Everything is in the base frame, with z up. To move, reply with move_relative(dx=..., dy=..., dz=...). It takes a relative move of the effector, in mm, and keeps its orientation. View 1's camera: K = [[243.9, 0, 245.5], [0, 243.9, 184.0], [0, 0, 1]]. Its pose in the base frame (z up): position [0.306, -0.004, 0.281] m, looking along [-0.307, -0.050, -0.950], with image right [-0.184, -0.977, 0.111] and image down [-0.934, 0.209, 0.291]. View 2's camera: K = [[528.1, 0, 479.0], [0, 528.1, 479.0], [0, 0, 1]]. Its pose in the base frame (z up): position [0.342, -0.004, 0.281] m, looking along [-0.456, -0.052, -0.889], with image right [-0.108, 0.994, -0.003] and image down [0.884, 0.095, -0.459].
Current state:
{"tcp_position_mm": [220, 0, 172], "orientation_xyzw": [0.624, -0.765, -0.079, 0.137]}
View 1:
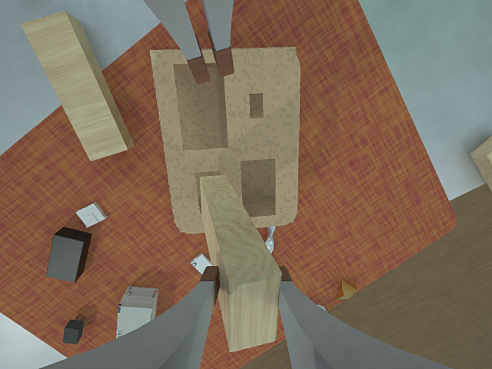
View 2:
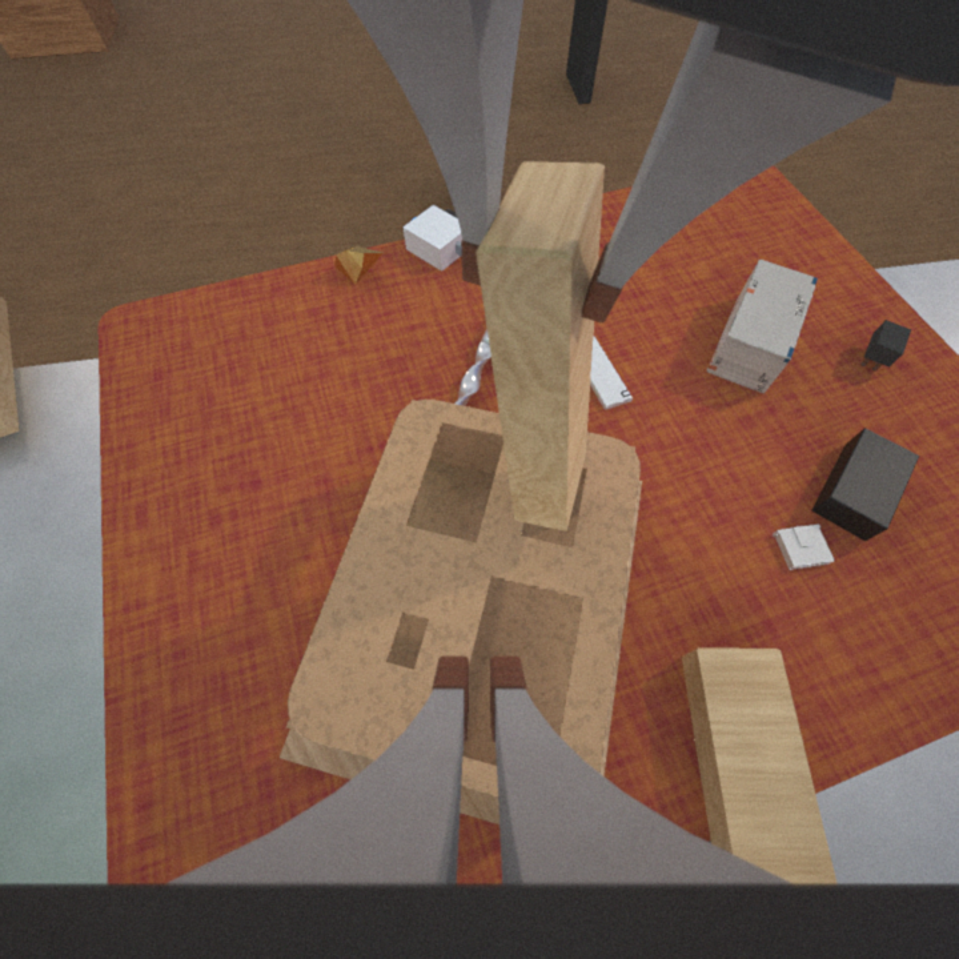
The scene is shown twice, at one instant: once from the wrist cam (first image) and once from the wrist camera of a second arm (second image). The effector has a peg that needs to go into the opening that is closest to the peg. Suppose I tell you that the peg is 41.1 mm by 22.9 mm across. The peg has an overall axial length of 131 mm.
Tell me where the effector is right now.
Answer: [220, 0, 172]
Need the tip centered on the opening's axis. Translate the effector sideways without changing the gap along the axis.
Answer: move_relative(dx=-1, dy=3, dz=0)
